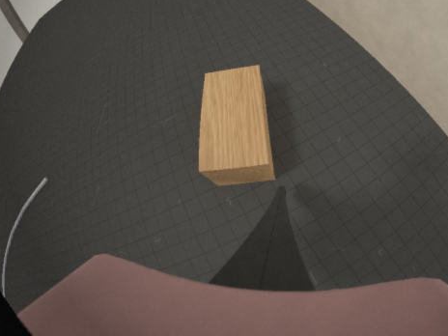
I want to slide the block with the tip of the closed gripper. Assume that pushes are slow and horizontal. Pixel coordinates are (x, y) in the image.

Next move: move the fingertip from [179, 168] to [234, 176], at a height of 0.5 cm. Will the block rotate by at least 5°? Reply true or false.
true
